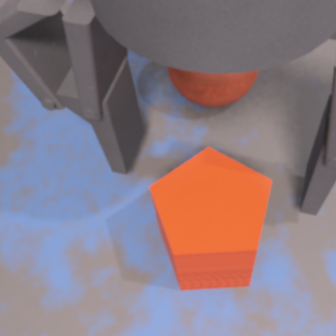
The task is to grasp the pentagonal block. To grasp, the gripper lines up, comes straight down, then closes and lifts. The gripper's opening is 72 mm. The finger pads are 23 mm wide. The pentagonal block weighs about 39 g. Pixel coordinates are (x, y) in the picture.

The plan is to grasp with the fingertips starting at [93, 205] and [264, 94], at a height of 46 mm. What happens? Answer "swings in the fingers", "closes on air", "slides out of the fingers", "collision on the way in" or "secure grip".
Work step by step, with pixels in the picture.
Way in: clear.
Between the pads: nothing. They close 10 mm short of it.
Answer: closes on air
